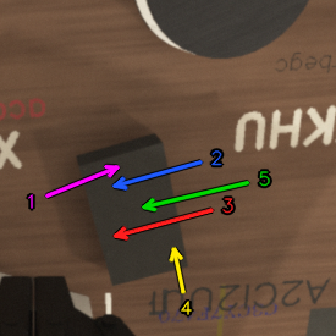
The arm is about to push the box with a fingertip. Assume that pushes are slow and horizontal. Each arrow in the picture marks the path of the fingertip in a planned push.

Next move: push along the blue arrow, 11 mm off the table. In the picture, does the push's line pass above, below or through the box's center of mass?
Above it

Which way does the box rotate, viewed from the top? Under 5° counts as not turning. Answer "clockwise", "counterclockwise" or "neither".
counterclockwise
